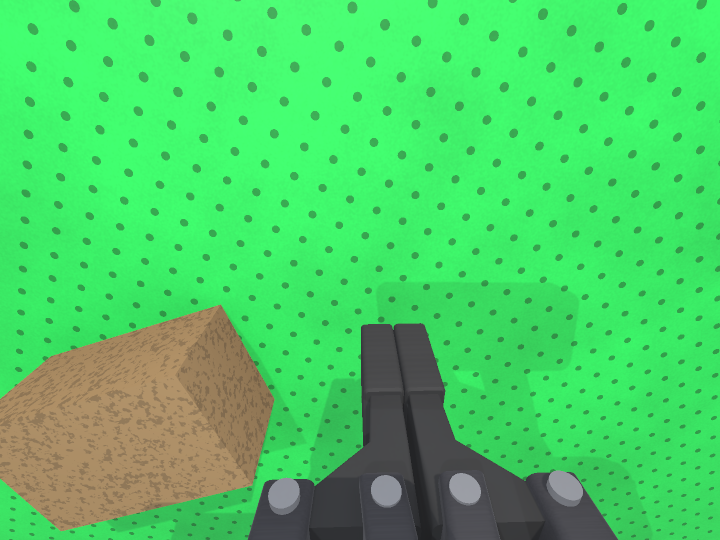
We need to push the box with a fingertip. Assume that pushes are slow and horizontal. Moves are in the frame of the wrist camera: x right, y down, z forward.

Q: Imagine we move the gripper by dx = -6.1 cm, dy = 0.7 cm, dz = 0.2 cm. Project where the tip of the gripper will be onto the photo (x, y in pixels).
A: (176, 380)

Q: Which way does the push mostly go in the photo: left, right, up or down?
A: left

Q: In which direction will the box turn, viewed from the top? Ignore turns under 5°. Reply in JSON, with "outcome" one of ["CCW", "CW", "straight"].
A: {"outcome": "CCW"}
